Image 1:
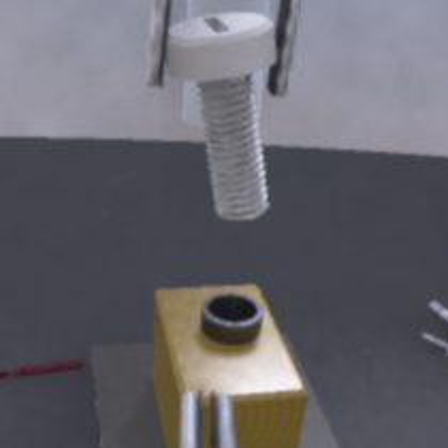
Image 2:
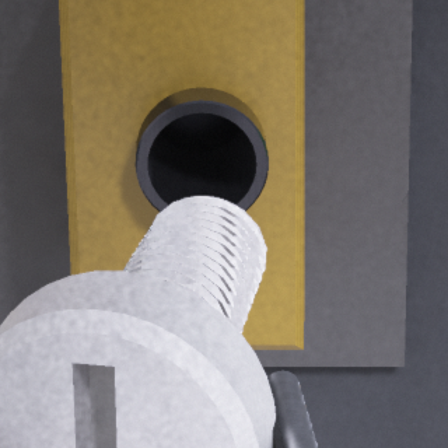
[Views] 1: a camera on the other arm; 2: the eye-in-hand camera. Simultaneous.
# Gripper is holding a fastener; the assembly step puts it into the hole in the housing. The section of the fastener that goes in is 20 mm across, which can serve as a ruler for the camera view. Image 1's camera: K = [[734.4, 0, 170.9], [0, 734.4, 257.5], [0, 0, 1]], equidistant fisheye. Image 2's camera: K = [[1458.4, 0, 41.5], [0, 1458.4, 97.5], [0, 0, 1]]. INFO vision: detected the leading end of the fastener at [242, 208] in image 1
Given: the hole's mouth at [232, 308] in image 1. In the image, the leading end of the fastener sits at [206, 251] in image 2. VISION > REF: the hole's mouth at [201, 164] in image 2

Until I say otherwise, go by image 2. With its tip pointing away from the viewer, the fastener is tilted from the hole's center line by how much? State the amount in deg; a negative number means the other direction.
1
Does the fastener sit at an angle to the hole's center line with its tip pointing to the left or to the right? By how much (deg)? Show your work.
Tip at [206, 251]
50 mm back along its center line: [137, 388]
If it were straight, that would be at [214, 395]
The difference has a component of 76.8 px to the left
At about 7.76 px/mm, that's 76.8 / 7.76 = 9.9 mm
Its tail end leans asin(9.9 / 50) = 11° that way, so its tip points to the right
Answer: 11° right
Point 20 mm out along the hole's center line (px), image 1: [236, 265]
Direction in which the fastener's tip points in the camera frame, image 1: [0.16, 0.85, 0.50]
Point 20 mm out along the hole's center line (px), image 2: [203, 200]
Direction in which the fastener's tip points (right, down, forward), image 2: [0.29, -0.26, 0.92]
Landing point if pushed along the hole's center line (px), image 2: [202, 164]
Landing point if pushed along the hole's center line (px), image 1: [232, 308]
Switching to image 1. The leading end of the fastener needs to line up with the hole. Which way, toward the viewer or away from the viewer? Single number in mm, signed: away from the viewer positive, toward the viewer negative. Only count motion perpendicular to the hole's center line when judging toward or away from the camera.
-0.1
